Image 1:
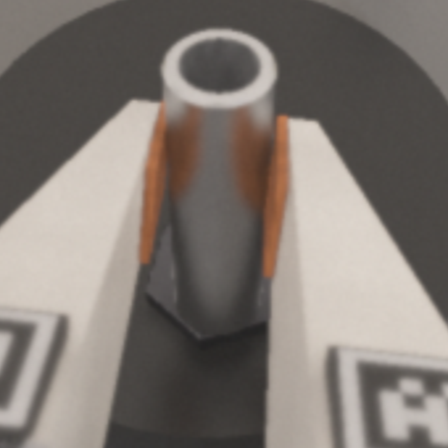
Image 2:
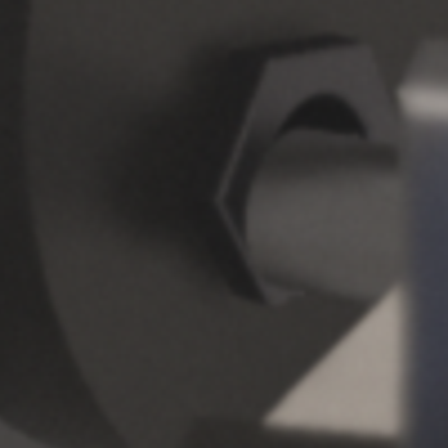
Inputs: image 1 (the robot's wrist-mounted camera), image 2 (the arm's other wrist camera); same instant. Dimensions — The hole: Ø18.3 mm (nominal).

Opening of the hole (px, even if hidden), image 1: (219, 269)
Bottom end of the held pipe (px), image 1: (217, 298)
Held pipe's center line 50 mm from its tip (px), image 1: (219, 130)
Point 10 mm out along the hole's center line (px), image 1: (218, 246)
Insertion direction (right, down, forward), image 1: [0.01, 0.52, 0.85]
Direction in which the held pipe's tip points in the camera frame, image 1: [-0.01, 0.64, 0.77]
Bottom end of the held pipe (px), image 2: (293, 208)
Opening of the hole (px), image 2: (321, 173)
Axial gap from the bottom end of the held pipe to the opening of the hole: 3.3 mm
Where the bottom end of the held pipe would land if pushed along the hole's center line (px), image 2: (271, 202)
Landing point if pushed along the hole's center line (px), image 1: (218, 305)
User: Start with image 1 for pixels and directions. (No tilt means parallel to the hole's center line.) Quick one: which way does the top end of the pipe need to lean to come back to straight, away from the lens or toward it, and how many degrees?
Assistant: Toward the lens, 8°
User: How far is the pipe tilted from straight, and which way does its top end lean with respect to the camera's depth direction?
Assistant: 8 degrees, top end away from the camera
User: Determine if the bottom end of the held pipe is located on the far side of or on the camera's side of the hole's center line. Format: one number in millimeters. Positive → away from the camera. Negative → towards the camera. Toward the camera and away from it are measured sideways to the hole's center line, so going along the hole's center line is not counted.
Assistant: -8.5
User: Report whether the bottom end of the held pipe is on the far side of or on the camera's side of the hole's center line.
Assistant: Camera's side
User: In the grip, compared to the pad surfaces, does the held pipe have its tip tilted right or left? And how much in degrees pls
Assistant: Right, 4°
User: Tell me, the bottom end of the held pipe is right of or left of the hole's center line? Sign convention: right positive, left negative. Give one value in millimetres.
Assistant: -0.6
